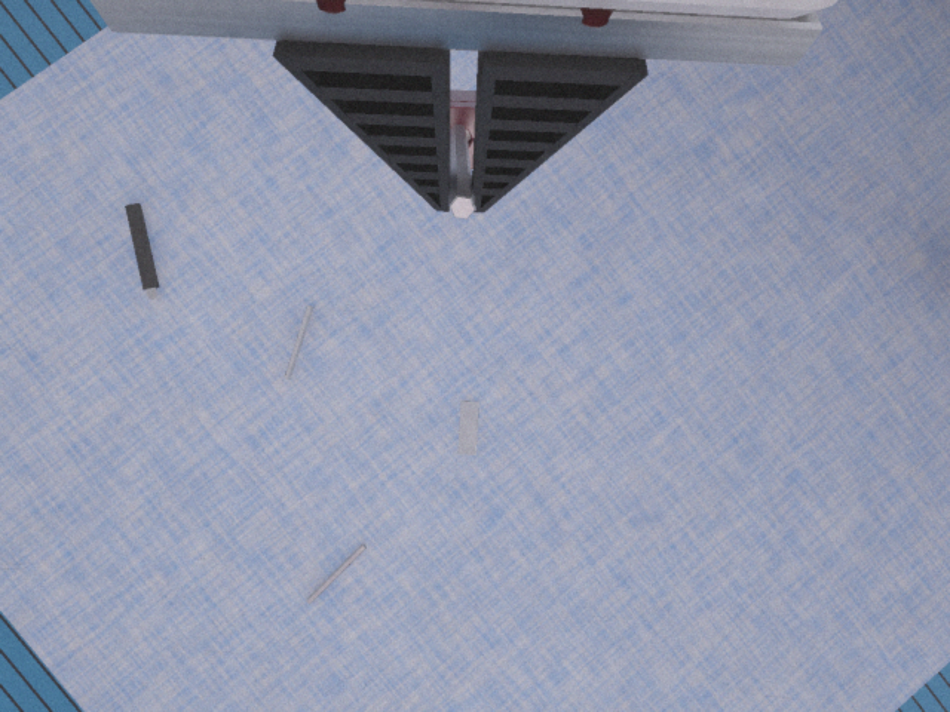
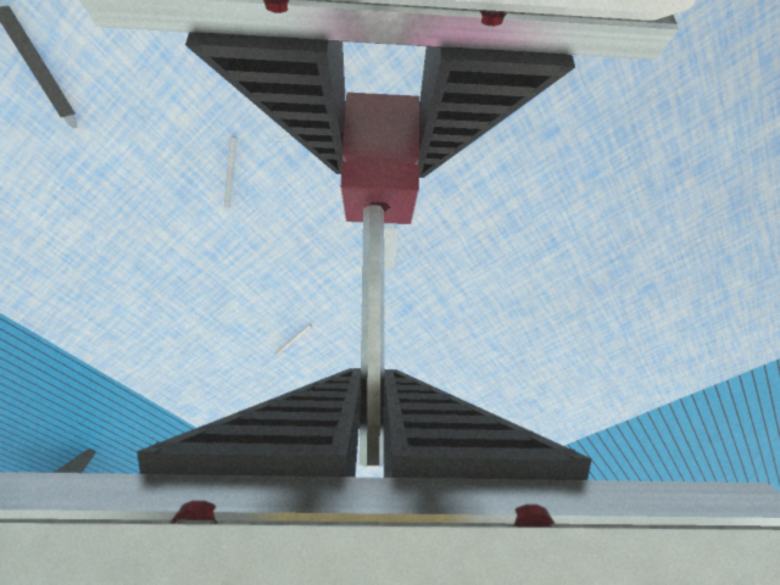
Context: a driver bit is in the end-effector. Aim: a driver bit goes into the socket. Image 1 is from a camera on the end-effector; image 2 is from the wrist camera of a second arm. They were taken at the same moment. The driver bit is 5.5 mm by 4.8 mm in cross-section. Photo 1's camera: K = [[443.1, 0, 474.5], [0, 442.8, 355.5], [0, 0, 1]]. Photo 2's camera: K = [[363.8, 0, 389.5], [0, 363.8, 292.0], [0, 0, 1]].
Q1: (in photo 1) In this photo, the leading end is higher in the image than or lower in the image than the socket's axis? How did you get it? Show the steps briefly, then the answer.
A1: Leading end at (458, 132), socket at (462, 139)
Gap along the axis ≈ 1.5 mm
Pushed straight in, it lands at (458, 131)
Its miss has a component of 8.1 px up in the image
Scale that way ≈ 3.44 px/mm
Offset = 8.1 / 3.44 = 2.4 mm
=> Higher

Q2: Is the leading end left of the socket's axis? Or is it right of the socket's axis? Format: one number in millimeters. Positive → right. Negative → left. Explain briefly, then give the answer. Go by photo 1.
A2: Leading end at (458, 132), socket at (462, 139)
Gap along the axis ≈ 1.5 mm
Pushed straight in, it lands at (458, 131)
Its miss has a component of 4.1 px left
Scale that way ≈ 3.17 px/mm
Offset = 4.1 / 3.17 = 1.3 mm
=> -1.3

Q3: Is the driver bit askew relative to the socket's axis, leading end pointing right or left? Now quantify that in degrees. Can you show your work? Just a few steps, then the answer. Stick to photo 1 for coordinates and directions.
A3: Leading end at (458, 132)
50 mm back along its center line: (461, 188)
If it were straight, that would be at (455, 188)
The difference has a component of 6.1 px right
At about 4.46 px/mm, that's 6.1 / 4.46 = 1.4 mm
Its back end leans asin(1.4 / 50) = 2° that way, so its leading end points left
=> Left, 2°
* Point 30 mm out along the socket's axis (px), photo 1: (461, 169)
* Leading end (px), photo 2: (373, 208)
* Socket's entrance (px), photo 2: (379, 208)
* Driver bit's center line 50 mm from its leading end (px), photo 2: (372, 410)
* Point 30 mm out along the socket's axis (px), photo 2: (375, 317)
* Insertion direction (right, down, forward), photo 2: [0.02, -0.96, 0.27]
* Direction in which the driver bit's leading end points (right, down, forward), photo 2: [-0.01, -0.96, 0.27]
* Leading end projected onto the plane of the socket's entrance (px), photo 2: (373, 203)

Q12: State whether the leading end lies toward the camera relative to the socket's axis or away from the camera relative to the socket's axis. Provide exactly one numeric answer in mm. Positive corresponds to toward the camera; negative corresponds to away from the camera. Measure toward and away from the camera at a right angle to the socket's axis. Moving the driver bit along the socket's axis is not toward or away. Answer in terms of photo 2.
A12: +2.3

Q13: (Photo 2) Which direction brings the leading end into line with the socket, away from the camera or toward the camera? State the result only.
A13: Away
